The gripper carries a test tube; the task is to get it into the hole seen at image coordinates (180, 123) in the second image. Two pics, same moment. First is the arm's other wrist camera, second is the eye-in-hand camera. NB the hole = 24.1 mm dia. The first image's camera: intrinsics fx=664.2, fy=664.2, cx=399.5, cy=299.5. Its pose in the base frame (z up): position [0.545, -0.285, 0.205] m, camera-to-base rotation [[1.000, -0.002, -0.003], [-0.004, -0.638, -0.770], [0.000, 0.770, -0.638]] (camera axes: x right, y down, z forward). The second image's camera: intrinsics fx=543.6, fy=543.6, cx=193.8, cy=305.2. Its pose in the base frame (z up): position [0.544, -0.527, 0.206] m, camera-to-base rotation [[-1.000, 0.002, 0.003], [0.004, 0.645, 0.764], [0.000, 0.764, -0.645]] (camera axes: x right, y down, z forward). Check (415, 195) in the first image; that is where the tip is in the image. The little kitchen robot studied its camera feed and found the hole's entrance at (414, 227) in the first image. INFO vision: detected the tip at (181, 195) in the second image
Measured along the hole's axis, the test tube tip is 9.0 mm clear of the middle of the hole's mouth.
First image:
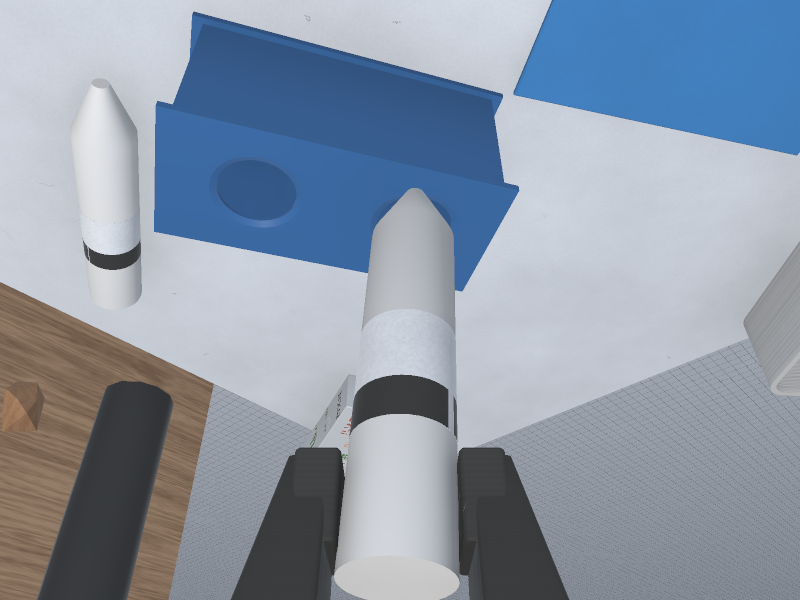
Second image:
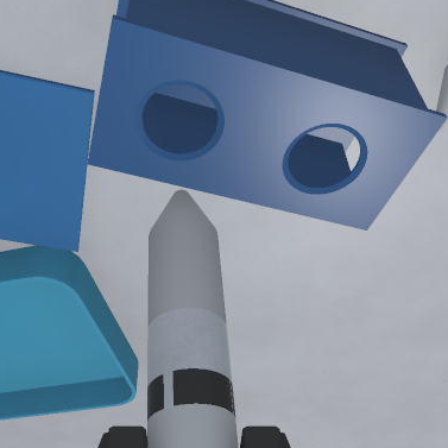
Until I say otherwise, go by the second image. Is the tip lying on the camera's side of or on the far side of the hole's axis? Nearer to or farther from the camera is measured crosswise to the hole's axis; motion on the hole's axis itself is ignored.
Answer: Far side
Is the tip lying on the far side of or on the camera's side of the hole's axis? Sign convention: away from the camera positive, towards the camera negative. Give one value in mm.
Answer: +21.5
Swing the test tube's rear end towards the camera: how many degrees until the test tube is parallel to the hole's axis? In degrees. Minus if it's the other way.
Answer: +4
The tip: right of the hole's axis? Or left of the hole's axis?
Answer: Right
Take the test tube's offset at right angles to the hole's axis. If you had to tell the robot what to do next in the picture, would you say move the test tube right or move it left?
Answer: I'd say move it left.
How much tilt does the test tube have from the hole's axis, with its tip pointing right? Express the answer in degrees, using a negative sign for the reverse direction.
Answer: -3
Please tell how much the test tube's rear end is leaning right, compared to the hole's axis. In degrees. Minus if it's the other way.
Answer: +3
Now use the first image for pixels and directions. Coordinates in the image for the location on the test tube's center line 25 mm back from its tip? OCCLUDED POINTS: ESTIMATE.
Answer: (412, 254)
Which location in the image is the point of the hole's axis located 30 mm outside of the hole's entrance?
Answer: (415, 299)
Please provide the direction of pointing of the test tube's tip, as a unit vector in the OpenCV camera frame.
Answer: [0.05, -0.72, 0.69]
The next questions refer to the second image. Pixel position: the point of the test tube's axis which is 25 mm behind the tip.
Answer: (183, 251)
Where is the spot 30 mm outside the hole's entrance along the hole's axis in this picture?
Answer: (178, 181)
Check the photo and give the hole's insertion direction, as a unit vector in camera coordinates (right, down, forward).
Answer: [0.00, -0.76, 0.64]
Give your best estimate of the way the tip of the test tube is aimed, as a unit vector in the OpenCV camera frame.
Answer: [-0.05, -0.81, 0.59]
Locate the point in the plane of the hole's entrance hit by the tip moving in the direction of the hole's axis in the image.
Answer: (181, 179)
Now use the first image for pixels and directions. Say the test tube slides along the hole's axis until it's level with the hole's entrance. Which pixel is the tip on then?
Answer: (414, 174)
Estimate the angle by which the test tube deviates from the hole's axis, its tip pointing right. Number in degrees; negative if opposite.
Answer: +2
